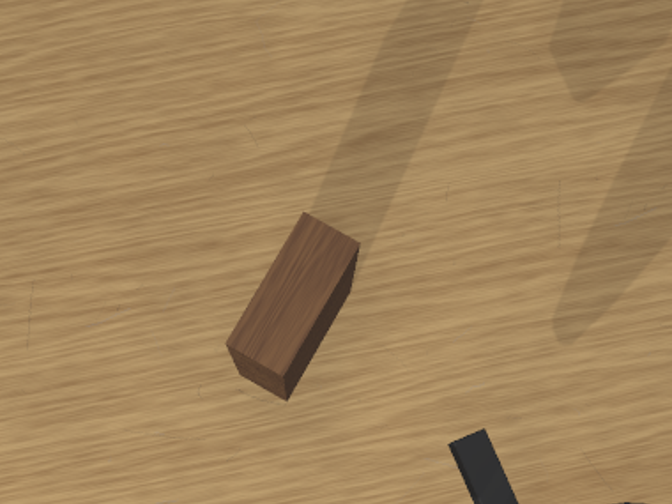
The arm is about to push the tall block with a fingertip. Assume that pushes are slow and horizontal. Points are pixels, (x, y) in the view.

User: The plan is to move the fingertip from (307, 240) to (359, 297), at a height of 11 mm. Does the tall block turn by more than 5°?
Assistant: Yes
